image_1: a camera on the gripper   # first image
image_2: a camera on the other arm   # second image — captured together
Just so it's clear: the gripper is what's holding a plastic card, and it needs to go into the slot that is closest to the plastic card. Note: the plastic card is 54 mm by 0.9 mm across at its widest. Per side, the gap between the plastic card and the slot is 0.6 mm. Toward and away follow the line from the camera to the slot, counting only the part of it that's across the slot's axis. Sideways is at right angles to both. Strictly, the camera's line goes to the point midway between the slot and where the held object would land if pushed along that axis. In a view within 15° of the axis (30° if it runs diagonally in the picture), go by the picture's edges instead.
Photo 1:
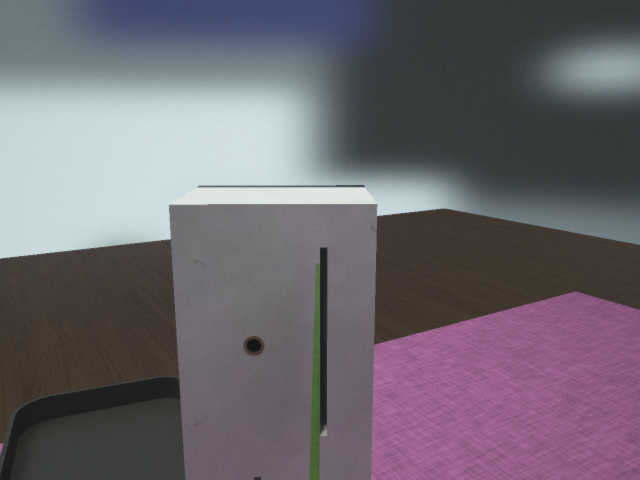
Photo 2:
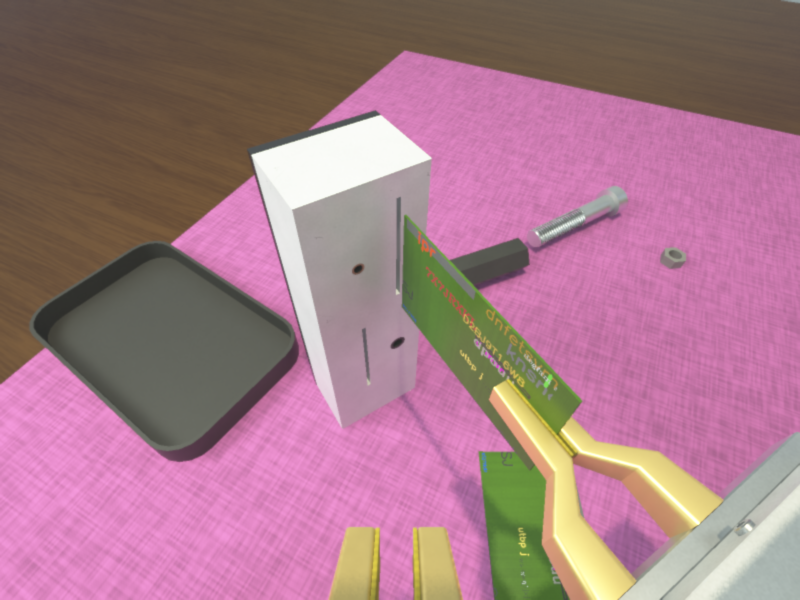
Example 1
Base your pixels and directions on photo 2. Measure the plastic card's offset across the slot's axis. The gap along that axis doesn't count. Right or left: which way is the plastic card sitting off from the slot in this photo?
left
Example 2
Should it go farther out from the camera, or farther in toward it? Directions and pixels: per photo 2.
Farther in toward the camera, 1 mm.
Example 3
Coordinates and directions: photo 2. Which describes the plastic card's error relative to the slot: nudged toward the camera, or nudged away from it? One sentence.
It's nudged away from the camera.
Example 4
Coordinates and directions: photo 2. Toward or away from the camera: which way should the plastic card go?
Toward the camera
